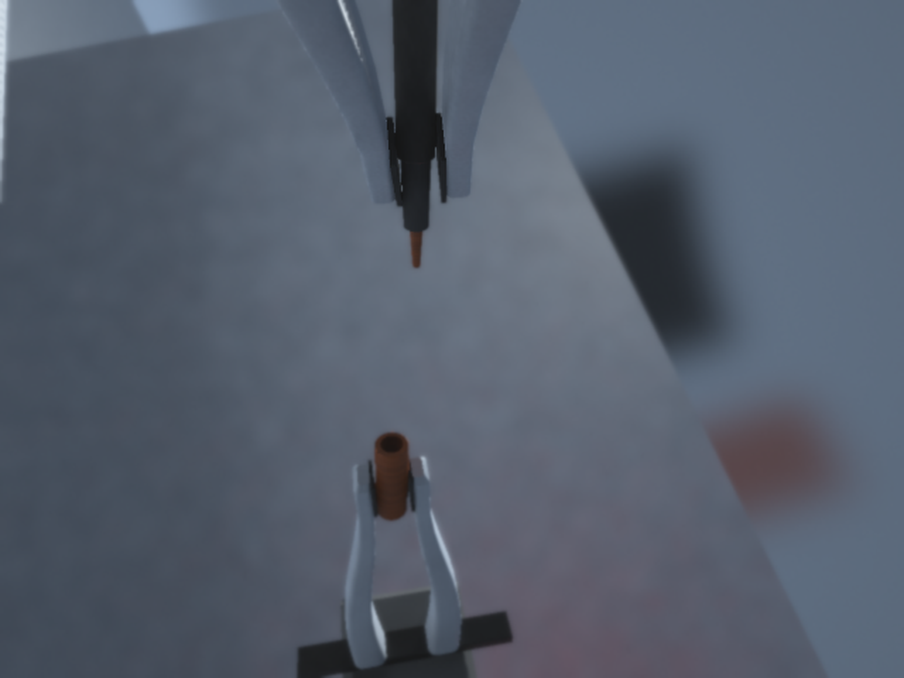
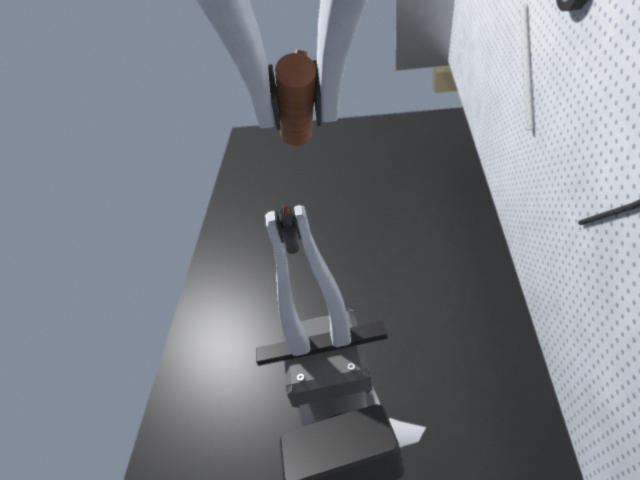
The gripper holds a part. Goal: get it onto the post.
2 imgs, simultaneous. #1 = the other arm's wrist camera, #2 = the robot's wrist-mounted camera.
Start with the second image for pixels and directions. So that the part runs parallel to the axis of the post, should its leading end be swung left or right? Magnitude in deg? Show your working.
Leading end at (296, 132)
30 mm back along its center line: (295, 71)
If it were straight, that would be at (292, 71)
The difference has a component of 3.4 px right
At about 3.97 px/mm, that's 3.4 / 3.97 = 0.9 mm
Its tail end leans asin(0.9 / 30) = 2° that way, so its leading end points left
Answer: Right, 2 degrees
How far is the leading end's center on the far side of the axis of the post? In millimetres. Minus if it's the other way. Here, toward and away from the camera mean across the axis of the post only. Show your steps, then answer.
The second image: leading end at (296, 132), post at (285, 204)
The first image: leading end at (391, 444), post at (416, 266)
Let g be the gap along the axis, d the offset away from the second image's camera, and s the offset to the right in the second image
s ≈ 7.2 mm
In the second image it looks 22.4 mm out along the axis: 0.34 g + 0.94 d - 0.05 s = 22.4
In the first image it looks 51.7 mm out along the axis: 0.86 g - 0.51 d + 0.05 s = 51.7
Solving: g = 61.0 mm, d = 2.2 mm
Answer: 2.2
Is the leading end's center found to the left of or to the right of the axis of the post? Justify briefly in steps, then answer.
Leading end at (296, 132), post at (285, 204)
Gap along the axis ≈ 60.9 mm
Pushed straight on, it lands at (300, 199)
Its miss has a component of 15.6 px right
Scale that way ≈ 2.16 px/mm
Offset = 15.6 / 2.16 = 7.2 mm
Answer: Right
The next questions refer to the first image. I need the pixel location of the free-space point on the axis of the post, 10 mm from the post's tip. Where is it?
(416, 302)
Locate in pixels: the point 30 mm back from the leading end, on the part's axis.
(391, 506)
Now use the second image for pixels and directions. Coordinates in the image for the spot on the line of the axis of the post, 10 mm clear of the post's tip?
(283, 197)
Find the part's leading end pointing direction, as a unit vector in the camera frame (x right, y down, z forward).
[-0.05, 0.26, 0.96]
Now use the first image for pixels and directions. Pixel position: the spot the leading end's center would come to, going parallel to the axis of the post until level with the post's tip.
(383, 263)
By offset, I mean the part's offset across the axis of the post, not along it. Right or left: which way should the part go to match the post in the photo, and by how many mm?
Right, 7.4 mm
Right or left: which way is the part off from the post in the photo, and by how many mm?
Left, 7.4 mm
